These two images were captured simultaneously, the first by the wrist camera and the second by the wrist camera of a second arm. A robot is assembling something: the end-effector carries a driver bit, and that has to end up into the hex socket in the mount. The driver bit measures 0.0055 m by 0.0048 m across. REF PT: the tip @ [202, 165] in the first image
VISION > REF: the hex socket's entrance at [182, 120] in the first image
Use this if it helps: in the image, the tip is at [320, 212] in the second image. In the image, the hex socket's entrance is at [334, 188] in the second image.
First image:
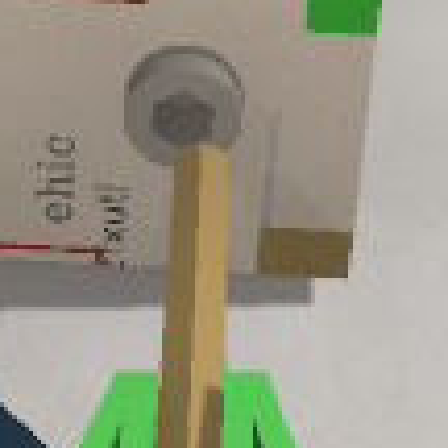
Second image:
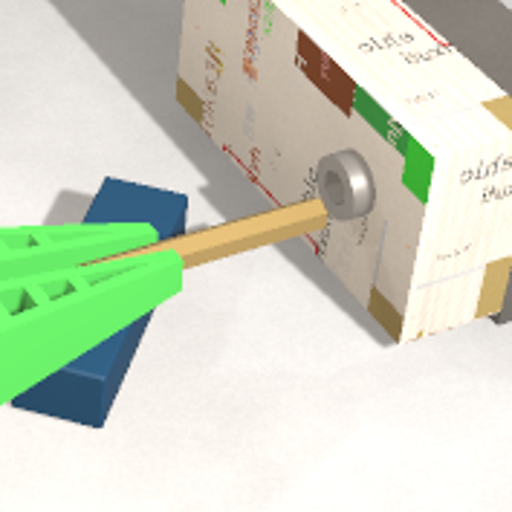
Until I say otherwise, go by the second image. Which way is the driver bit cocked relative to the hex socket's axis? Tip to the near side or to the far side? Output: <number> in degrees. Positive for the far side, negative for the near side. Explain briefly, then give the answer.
If it were straight, the driver bit would be seen about 61° from end-on
It's seen about 61° from end-on
Its back end leans 61 - 61 = 0°
Answer: 0
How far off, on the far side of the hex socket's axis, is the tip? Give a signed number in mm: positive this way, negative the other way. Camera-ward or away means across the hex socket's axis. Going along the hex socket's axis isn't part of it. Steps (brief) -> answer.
The second image: tip at [320, 212], hex socket at [334, 188]
The first image: tip at [202, 165], hex socket at [182, 120]
Let g be the gap along the axis, d the offset away from the second image's camera, and s the offset downward in the second image
s ≈ 2.9 mm
In the second image it looks 3.2 mm out along the axis: 0.87 g + 0.49 d = 3.2
In the first image it looks 2.1 mm across the axis (right is positive): -0.72 d + 0.69 s = 2.1
Solving: g = 3.8 mm, d = -0.1 mm
Answer: -0.1
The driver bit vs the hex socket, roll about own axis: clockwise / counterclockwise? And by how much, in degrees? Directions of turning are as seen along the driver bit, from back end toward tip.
counterclockwise, 4°
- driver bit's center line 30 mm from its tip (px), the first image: [190, 428]
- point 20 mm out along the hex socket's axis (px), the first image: [172, 270]
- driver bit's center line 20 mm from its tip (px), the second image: [209, 244]
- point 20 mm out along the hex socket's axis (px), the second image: [225, 219]
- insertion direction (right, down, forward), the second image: [0.88, -0.24, 0.41]
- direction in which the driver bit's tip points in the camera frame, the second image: [0.88, -0.24, 0.41]
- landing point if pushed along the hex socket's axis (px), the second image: [340, 206]
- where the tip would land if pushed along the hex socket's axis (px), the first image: [203, 140]
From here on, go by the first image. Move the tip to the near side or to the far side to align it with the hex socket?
near side
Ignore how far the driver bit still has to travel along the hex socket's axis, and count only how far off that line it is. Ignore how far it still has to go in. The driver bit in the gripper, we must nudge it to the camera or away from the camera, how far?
To the camera, 2.1 mm.
